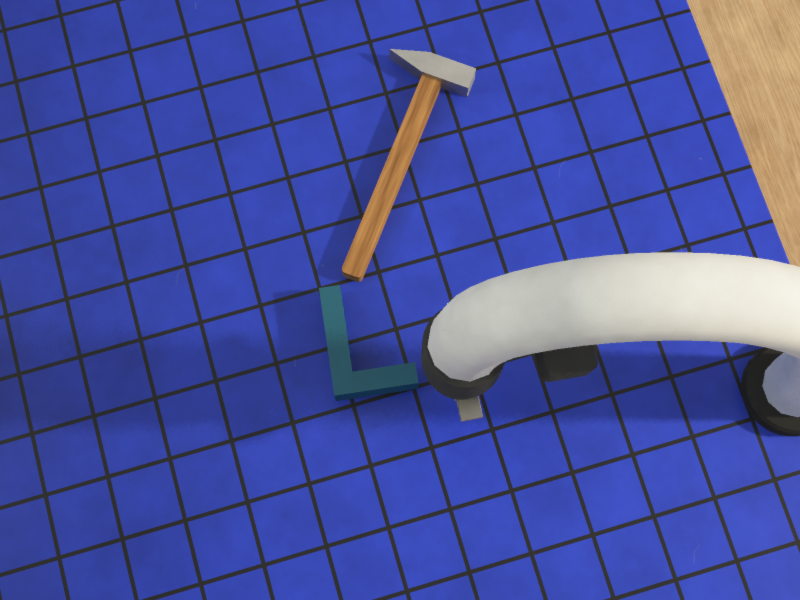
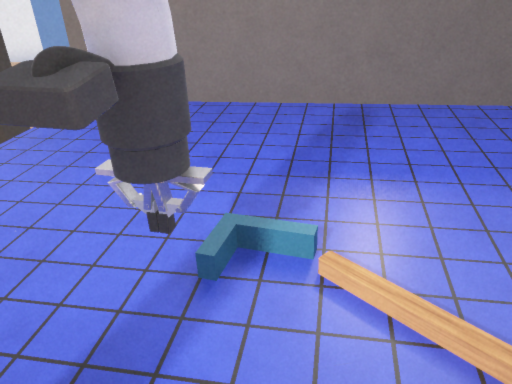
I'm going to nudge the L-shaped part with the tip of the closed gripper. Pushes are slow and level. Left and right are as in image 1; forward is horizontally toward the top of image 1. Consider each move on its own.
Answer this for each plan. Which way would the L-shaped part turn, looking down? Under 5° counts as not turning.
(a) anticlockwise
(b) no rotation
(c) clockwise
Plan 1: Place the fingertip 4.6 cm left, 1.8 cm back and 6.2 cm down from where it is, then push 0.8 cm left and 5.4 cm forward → a
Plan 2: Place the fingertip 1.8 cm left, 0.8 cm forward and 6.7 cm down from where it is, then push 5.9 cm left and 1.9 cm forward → b
